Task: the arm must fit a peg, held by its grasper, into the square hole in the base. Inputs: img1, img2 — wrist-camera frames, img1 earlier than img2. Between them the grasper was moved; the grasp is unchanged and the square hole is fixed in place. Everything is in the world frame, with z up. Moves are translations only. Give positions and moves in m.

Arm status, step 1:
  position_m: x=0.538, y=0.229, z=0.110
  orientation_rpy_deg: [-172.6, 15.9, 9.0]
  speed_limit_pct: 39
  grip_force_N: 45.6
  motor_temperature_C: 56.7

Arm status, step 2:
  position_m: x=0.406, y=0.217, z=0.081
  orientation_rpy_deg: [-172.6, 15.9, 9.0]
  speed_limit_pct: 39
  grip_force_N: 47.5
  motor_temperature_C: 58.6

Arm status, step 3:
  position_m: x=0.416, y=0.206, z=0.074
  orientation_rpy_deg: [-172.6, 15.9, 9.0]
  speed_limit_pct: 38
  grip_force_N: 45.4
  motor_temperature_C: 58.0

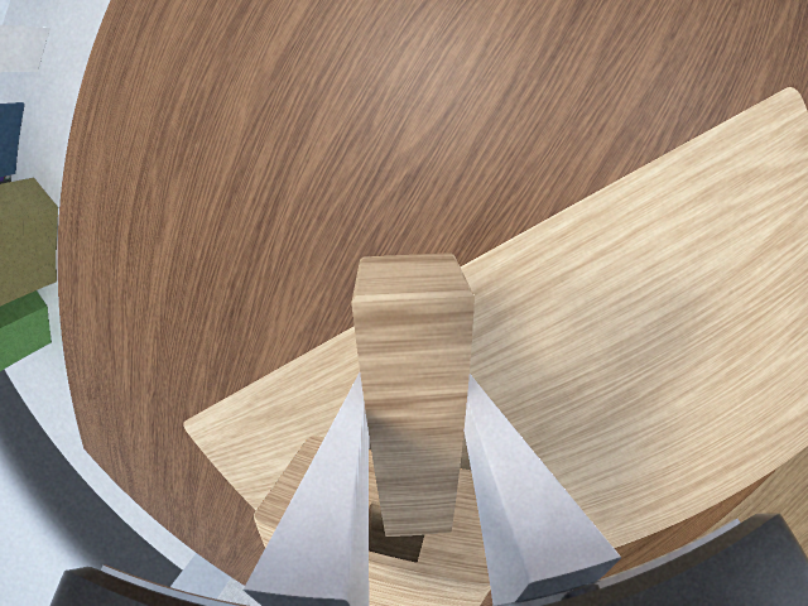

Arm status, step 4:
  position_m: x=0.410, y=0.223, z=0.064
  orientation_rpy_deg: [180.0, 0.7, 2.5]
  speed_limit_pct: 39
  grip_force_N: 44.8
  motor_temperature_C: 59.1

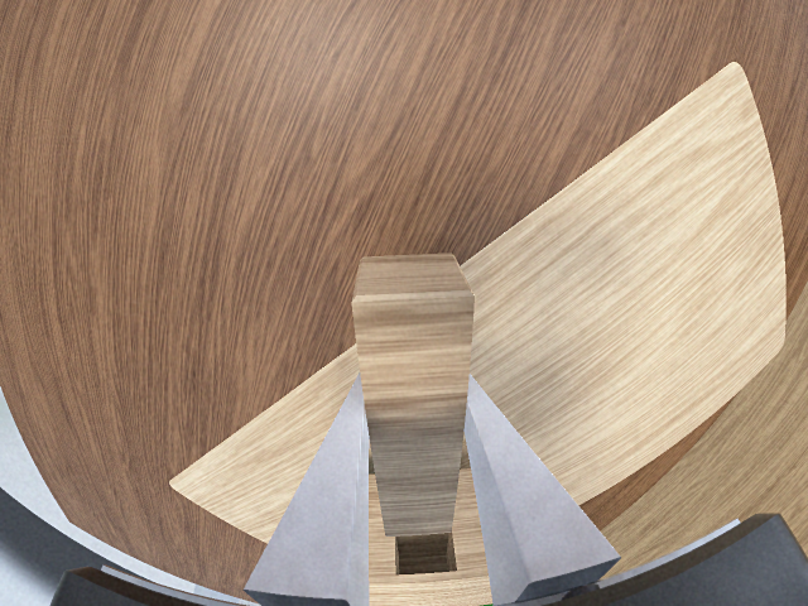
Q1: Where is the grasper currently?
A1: x=0.410, y=0.223, z=0.064

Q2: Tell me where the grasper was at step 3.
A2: x=0.416, y=0.206, z=0.074

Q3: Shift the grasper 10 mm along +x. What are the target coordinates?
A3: x=0.420, y=0.223, z=0.064
